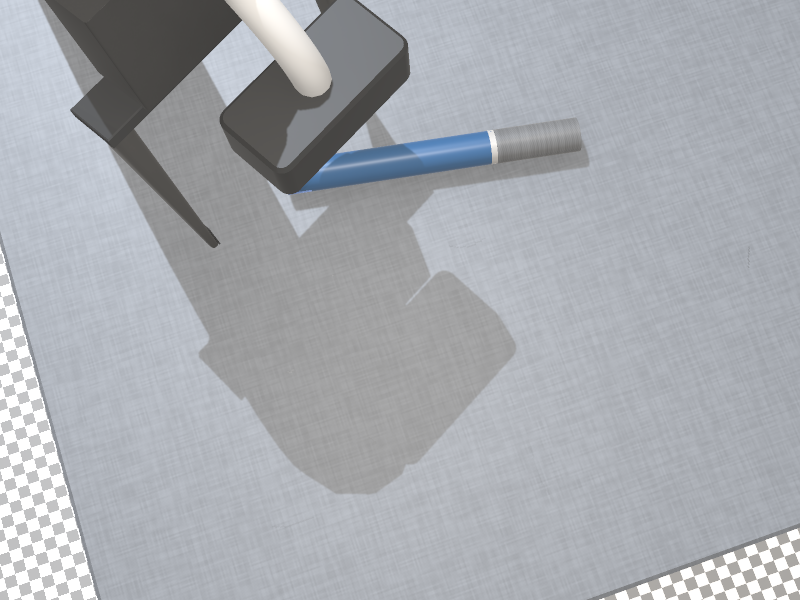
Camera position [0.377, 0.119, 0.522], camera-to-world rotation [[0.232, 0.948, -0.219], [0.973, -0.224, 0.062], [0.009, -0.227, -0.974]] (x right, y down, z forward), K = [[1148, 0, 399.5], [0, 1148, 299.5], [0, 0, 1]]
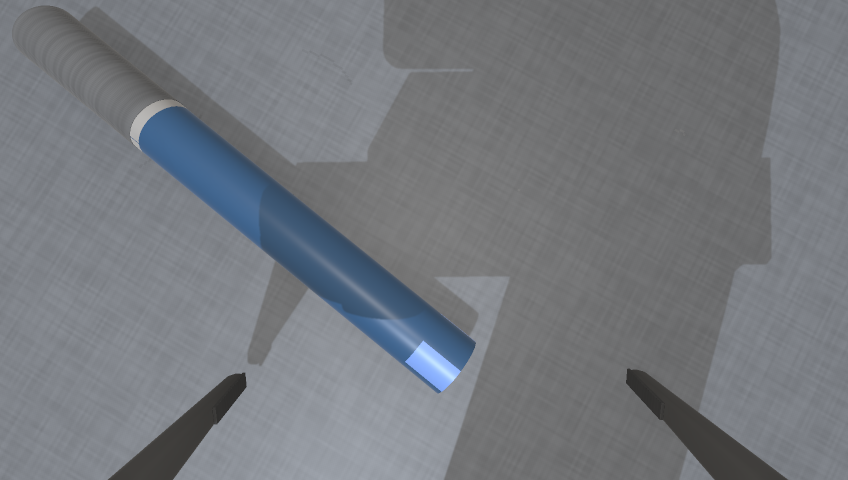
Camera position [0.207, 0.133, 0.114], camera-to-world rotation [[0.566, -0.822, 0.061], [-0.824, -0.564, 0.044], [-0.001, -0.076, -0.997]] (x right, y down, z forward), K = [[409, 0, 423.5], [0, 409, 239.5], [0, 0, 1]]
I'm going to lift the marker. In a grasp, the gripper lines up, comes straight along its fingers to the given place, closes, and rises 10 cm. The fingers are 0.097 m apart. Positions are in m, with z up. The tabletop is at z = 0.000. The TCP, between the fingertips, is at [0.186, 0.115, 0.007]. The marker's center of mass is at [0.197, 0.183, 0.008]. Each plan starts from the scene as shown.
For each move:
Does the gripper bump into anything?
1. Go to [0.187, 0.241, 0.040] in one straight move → No.
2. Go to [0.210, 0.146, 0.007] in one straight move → No.
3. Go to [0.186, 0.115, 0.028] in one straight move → No.
